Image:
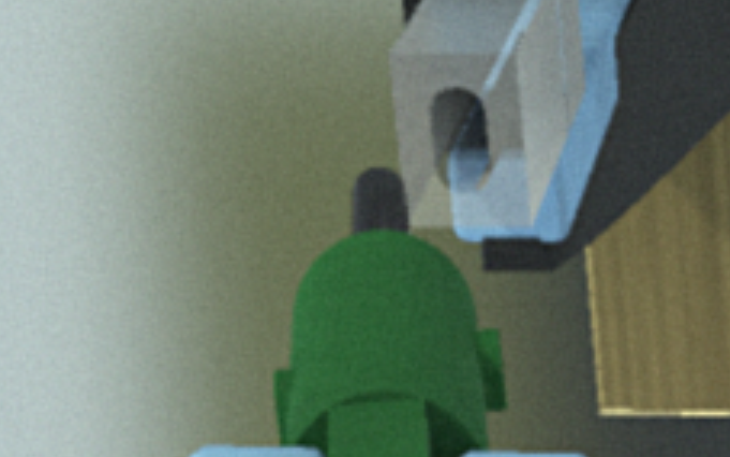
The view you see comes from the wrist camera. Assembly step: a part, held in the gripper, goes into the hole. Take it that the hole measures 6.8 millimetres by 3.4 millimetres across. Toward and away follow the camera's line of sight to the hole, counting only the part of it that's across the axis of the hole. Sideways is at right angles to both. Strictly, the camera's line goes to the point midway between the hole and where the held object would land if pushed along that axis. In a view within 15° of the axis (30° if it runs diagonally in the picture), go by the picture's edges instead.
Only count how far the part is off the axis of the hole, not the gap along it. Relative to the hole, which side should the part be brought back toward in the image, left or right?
Right
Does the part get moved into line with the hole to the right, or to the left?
right
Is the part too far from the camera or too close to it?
Too far from the camera, by 1.5 mm.
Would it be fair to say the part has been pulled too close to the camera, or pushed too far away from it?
pushed
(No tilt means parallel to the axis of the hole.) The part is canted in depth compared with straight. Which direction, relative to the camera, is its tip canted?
Away from the camera
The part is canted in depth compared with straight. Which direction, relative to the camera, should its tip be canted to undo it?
Toward the camera
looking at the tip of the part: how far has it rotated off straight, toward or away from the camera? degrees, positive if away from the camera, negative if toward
+5°
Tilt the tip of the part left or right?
Right
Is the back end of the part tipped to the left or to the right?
right
